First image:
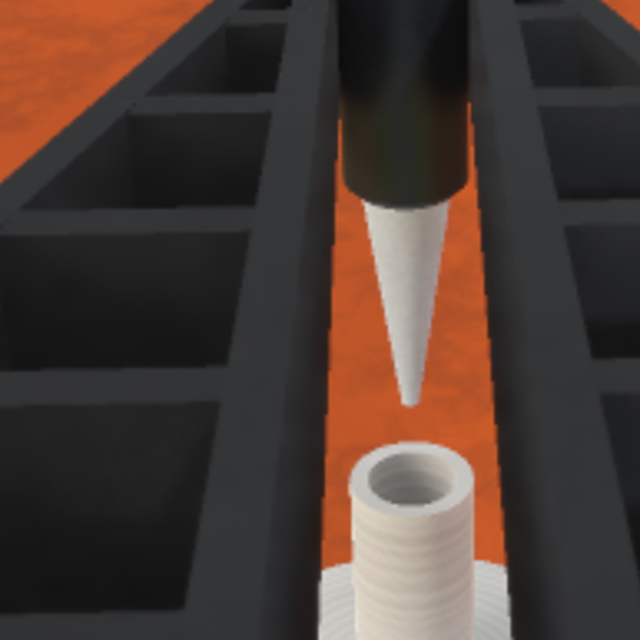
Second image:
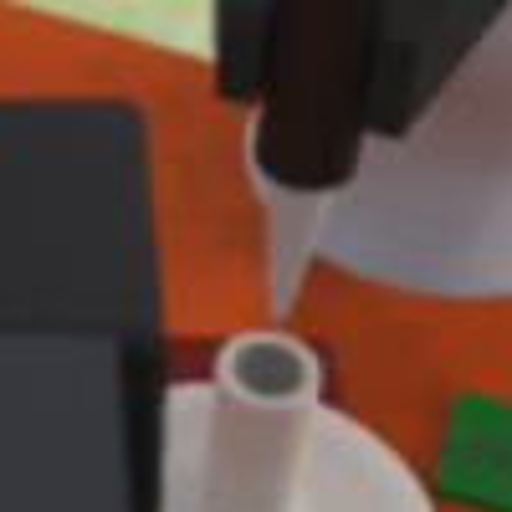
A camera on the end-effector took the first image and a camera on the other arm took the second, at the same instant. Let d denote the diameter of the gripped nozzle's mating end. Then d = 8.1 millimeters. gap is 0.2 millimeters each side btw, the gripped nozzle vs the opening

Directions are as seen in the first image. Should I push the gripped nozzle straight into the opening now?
Yes. It's lined up and straight, so push it straight in.
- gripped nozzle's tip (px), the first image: (410, 400)
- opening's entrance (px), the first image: (411, 478)
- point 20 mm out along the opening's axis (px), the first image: (408, 299)
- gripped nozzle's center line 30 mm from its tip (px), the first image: (404, 111)
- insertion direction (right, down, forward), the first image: [0.01, 0.89, 0.45]
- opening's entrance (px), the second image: (269, 369)
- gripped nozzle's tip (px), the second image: (278, 315)
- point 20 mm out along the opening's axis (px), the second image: (290, 242)
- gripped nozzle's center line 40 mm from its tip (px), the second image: (325, 36)
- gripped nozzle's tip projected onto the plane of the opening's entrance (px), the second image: (269, 369)
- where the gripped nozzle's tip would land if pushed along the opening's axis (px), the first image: (411, 478)
